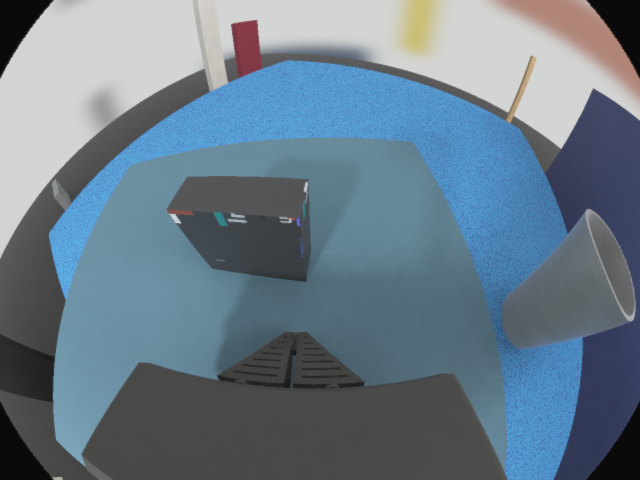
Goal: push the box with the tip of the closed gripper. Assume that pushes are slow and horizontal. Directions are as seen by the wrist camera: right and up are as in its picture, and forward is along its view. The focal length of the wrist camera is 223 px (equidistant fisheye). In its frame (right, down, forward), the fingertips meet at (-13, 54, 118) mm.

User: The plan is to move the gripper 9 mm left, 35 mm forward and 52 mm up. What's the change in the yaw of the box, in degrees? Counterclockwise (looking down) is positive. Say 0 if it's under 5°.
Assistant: 33
